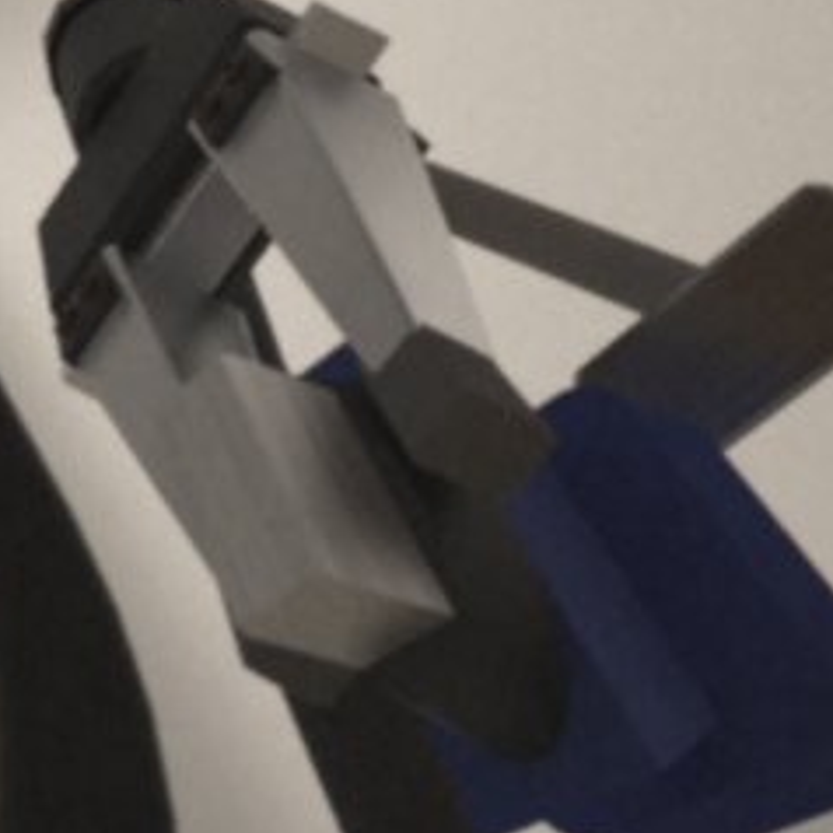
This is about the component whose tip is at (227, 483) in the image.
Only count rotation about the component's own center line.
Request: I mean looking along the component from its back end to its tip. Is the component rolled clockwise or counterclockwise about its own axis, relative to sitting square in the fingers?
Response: Counterclockwise
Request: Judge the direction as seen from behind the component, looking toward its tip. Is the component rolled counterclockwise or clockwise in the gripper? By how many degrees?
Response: Counterclockwise, 15 degrees
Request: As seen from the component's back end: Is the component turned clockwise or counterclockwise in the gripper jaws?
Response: Counterclockwise
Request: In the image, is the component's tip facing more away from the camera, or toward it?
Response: Toward
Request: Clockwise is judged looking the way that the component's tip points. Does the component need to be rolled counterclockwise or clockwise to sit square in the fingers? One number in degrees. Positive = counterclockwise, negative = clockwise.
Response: -15
